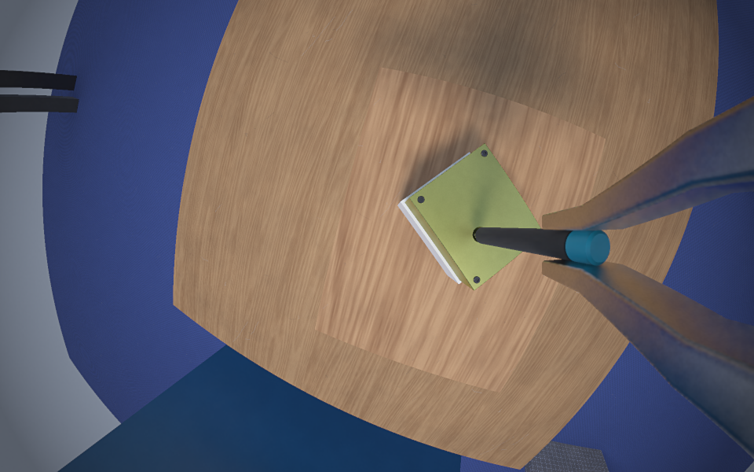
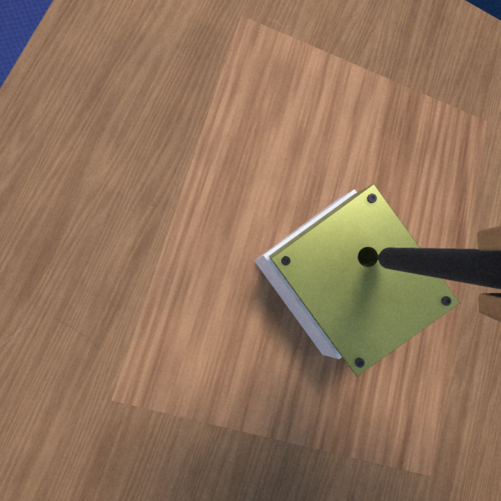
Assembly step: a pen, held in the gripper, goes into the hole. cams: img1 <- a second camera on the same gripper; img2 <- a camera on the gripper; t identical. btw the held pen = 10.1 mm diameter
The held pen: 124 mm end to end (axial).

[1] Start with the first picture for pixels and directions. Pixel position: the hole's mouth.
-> [479, 234]

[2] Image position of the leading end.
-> [474, 234]

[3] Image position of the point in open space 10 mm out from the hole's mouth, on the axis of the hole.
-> [484, 235]

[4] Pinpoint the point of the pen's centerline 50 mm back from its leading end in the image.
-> [503, 237]

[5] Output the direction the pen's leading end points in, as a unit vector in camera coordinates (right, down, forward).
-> [0.02, -0.01, 1.00]

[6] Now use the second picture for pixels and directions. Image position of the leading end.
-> [377, 257]

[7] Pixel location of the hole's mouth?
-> [367, 256]

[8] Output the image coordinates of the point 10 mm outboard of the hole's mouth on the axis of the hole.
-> [373, 257]

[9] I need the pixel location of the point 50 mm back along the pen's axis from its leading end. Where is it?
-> [419, 261]

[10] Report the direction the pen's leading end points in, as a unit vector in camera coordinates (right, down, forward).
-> [0.02, -0.01, 1.00]

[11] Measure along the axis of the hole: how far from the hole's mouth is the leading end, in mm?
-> 1.4 mm

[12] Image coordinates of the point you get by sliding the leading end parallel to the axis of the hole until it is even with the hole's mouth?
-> [376, 256]

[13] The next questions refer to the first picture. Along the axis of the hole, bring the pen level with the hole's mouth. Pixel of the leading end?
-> [473, 234]

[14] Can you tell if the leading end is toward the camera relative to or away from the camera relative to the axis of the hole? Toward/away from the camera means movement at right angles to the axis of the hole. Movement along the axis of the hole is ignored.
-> toward

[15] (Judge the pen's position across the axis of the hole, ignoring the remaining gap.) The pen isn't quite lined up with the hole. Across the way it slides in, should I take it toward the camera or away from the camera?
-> away
